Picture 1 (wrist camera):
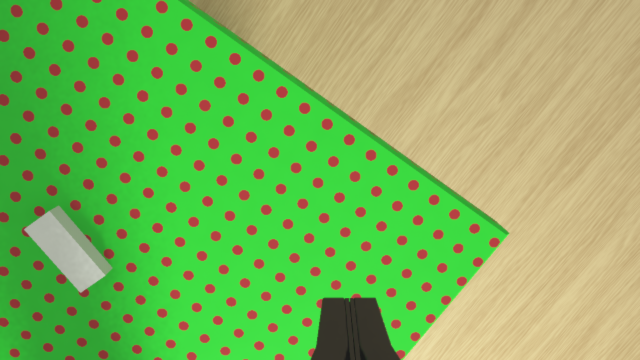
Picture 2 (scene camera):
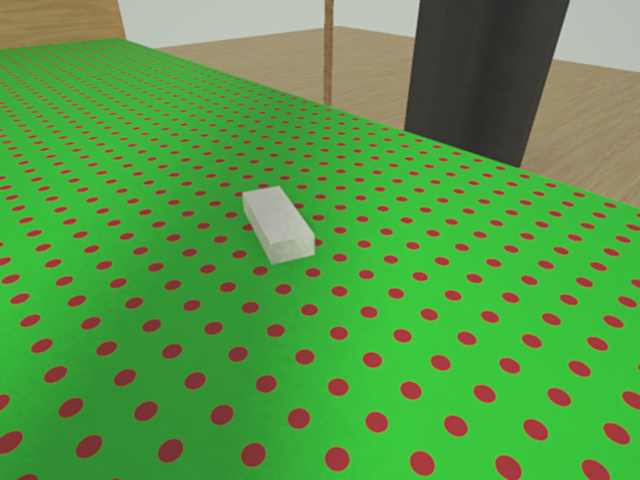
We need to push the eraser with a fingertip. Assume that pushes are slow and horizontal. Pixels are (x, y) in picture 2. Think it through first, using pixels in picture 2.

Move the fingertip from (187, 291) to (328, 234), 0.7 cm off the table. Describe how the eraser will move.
Center of mass: (275, 221)
Looking along the push, its line passes 2.6 cm right of the center of mass.
Pushing on the right turns it counterclockwise.
Answer: It slides, and turns counterclockwise by about 50° (seen from above).
